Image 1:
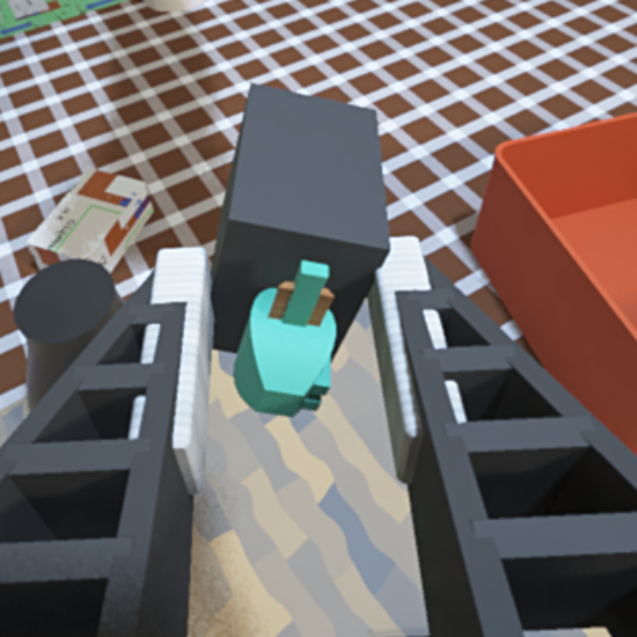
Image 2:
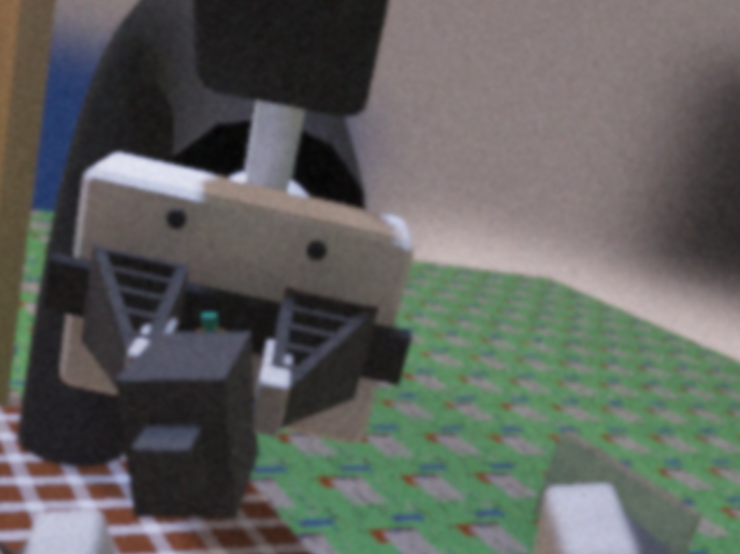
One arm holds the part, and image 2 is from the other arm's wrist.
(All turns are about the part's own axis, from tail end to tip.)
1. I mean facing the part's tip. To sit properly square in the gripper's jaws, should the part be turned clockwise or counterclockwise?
clockwise

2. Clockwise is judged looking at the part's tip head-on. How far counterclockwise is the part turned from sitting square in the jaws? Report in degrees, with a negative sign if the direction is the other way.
+15

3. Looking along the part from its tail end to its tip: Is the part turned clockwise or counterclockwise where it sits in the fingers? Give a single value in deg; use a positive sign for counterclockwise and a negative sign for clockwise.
-15

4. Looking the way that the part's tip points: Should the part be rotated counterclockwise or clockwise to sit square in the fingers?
counterclockwise
